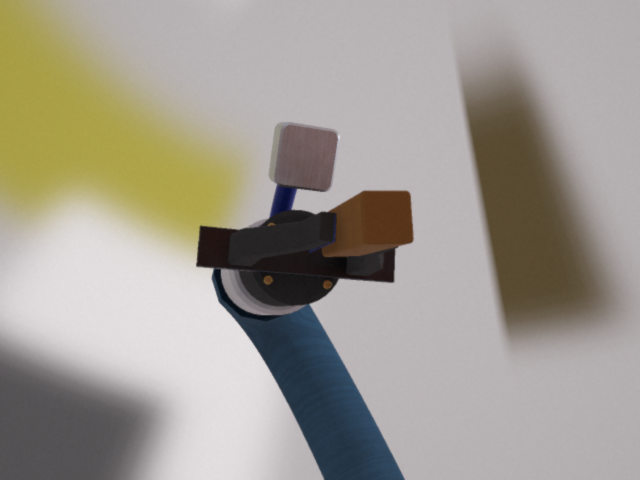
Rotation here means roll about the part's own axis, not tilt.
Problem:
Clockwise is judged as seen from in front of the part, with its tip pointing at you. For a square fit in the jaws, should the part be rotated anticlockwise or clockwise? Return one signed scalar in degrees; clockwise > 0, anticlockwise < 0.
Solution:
7
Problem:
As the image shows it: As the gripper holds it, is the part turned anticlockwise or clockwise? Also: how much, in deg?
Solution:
7° anticlockwise
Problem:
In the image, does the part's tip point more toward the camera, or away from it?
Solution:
Toward
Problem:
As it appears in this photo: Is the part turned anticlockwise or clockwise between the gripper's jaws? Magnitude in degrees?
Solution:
7° anticlockwise
